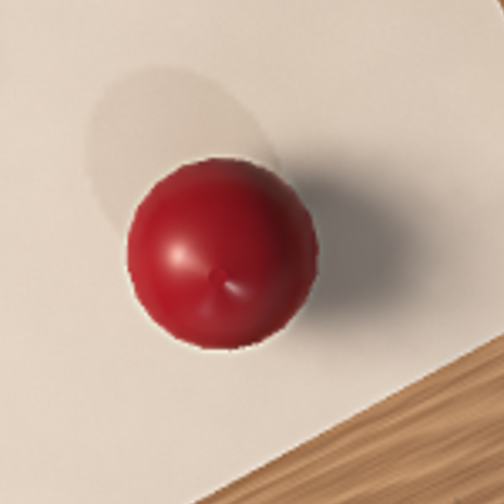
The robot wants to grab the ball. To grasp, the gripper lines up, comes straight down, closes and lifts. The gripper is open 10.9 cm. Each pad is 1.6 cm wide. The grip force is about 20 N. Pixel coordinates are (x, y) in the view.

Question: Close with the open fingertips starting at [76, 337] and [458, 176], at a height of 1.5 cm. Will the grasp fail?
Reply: No.
